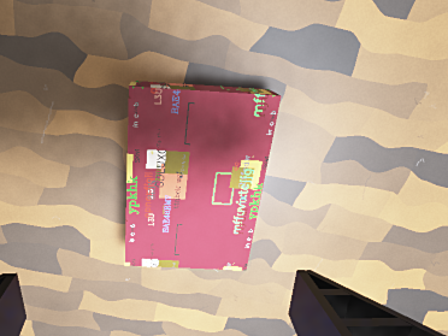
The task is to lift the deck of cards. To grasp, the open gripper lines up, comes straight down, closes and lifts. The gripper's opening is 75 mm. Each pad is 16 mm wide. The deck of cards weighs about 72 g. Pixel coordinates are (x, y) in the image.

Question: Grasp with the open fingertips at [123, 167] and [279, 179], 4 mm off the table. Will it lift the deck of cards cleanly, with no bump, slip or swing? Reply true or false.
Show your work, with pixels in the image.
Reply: Way in: clear.
The fingers overlap it by 13 mm from their tips.
Width at the pads: 60 mm
Once gripped, the pads press on it head-on.
Weight: about 72 g
Center of mass: [192, 182], 4 mm horizontally from the middle of where it's gripped
The pads can hold that.
Answer: true
